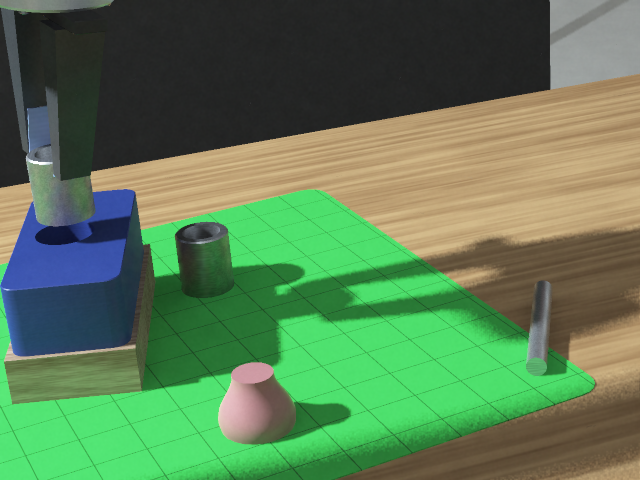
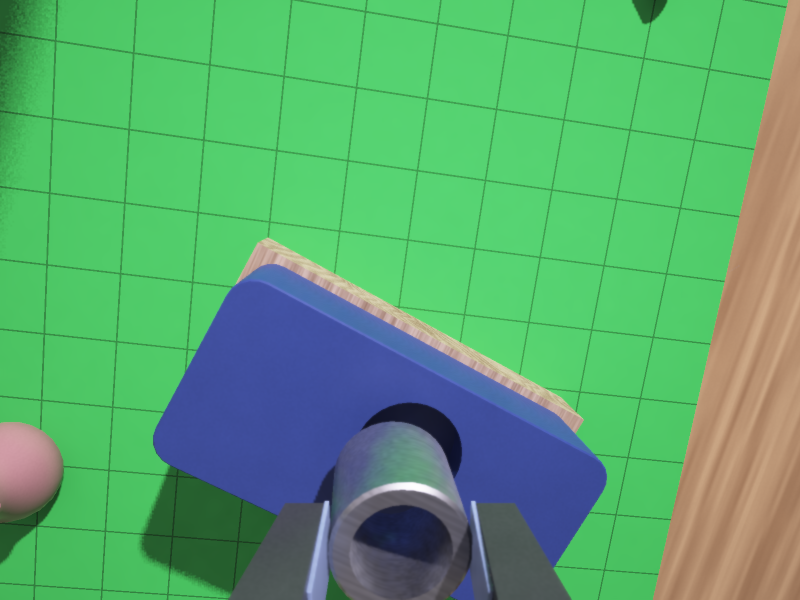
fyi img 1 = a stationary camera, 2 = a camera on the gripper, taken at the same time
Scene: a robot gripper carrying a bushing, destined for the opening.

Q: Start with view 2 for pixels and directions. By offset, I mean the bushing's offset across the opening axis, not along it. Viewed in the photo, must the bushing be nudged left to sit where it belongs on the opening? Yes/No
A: No
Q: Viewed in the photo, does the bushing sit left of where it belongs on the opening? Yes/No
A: Yes
